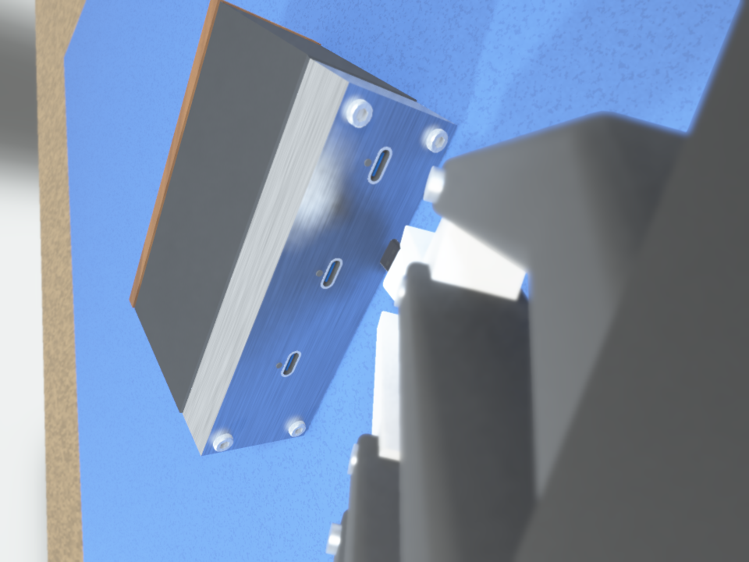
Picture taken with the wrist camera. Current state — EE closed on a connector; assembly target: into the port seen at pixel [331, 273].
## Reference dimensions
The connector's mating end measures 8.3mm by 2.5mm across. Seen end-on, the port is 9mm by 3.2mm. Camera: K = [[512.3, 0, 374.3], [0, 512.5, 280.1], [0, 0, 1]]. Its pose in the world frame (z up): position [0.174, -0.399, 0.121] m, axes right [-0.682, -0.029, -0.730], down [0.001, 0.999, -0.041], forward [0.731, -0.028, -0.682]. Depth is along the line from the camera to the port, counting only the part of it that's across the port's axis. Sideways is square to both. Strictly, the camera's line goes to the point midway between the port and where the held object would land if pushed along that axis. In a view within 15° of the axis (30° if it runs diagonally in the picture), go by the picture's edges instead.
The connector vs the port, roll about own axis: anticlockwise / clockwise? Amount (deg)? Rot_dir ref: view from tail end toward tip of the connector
Anticlockwise, 3°
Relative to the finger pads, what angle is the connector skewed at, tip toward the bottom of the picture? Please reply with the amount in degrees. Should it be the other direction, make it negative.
-16
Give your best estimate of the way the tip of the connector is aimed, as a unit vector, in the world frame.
[0.79, -0.61, -0.08]
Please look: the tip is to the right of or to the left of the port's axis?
Right
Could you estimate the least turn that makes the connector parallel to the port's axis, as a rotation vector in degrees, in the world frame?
[-2, -4, 4]
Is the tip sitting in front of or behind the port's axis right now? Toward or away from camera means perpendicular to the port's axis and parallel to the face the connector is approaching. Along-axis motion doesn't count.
In front
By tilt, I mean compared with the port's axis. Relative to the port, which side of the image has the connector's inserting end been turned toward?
Right
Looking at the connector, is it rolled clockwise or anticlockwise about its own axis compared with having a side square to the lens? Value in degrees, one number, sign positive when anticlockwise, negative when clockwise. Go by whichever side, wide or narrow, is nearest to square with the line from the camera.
+32
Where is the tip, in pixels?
(388, 251)
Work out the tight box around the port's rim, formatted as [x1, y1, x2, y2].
[323, 260, 340, 286]
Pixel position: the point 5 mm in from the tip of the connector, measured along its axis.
(397, 261)
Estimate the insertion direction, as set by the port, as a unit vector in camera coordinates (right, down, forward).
[-0.55, -0.56, 0.62]
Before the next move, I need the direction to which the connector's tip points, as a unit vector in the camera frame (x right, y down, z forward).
[-0.46, -0.61, 0.65]
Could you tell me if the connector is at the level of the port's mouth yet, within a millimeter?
No
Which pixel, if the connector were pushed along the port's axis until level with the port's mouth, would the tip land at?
(365, 230)
